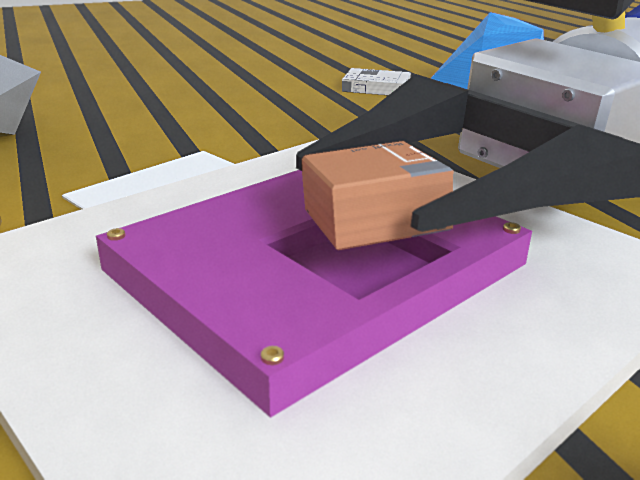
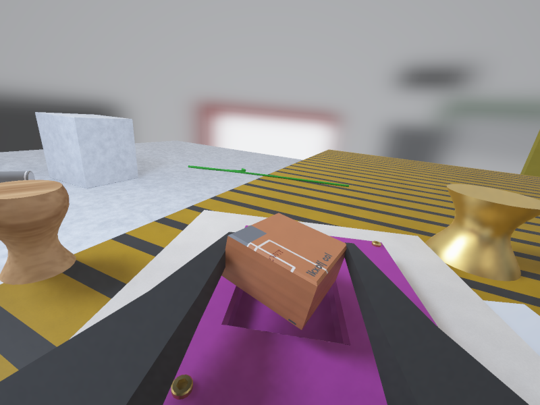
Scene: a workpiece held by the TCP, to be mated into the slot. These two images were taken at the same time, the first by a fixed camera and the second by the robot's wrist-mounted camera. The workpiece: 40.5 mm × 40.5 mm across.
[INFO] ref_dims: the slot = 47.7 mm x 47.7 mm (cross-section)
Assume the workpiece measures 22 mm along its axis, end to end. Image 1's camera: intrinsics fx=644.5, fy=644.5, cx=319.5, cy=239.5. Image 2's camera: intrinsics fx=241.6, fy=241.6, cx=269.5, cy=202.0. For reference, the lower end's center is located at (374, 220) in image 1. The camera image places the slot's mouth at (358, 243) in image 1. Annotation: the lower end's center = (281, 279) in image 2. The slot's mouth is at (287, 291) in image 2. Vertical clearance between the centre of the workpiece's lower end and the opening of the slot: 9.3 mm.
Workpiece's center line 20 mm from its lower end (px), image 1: (372, 166)
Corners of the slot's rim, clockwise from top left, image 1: (266, 240), (358, 203), (452, 246), (358, 295)
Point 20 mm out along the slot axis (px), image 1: (361, 193)
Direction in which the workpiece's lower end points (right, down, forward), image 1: [0.07, 0.92, 0.39]
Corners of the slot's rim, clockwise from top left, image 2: (249, 258), (330, 269), (344, 340), (227, 321)
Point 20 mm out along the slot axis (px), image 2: (292, 256)
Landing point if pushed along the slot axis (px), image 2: (279, 295)
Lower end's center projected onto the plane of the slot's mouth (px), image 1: (373, 243)
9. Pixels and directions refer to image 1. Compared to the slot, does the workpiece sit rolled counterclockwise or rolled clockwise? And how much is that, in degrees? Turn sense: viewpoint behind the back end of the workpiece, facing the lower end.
Clockwise, 26.3°
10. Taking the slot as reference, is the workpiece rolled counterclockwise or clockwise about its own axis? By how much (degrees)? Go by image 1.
Clockwise, 26.3°
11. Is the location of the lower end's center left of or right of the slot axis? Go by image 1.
Right
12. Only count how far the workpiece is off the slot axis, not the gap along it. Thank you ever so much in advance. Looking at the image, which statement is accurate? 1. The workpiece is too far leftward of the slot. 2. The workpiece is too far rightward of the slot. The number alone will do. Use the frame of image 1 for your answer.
2
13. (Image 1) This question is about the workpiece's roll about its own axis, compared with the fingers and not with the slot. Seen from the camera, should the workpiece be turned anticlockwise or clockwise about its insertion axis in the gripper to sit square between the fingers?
Anticlockwise
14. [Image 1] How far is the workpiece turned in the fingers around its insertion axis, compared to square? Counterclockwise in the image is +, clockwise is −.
-26.3°
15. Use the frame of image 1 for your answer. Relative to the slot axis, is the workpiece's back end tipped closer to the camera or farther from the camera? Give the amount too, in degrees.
Farther, 5.5°
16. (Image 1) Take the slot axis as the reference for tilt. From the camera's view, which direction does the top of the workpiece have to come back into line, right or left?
Right
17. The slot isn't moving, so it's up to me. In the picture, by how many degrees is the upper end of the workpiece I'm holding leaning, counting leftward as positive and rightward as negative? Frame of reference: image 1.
5.4°
